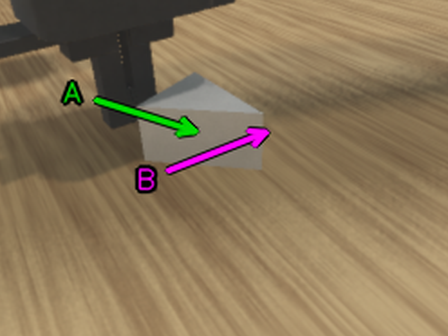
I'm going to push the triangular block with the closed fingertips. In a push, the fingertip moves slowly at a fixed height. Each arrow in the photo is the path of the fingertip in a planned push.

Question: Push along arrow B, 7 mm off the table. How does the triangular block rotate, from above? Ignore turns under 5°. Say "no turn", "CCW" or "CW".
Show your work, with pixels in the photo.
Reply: The push goes from [168, 170] to [265, 132].
In the photo, it goes mostly right.
The center of mass is at [198, 123]. Projected to the push's height, it's at [199, 135].
The push's line passes below the center of mass.
Pushing right, below the center of mass, turns it counterclockwise.
Answer: CCW
